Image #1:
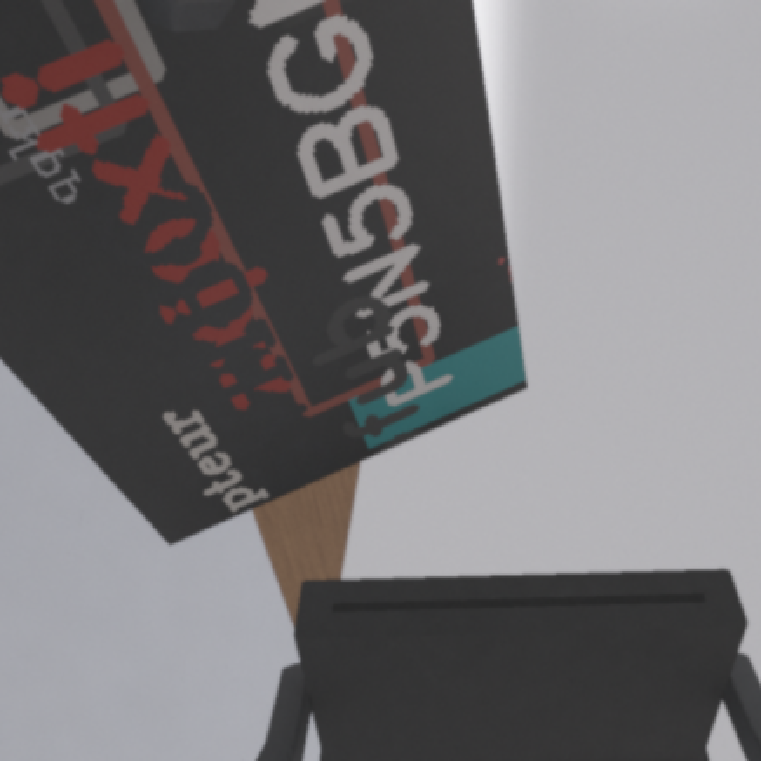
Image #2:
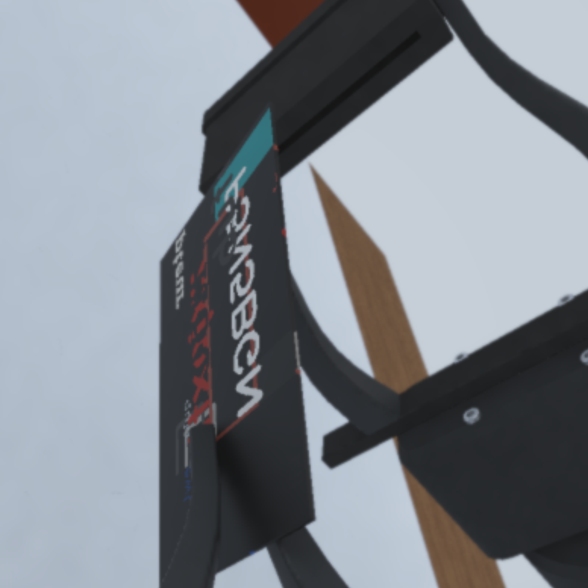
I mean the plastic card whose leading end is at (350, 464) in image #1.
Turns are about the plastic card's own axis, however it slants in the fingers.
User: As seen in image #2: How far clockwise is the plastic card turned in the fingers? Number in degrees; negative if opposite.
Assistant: 26

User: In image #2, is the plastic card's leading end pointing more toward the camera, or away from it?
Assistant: Away

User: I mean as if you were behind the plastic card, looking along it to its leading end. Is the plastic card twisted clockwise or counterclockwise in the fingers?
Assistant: Clockwise

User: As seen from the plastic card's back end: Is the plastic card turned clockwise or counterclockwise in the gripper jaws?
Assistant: Clockwise
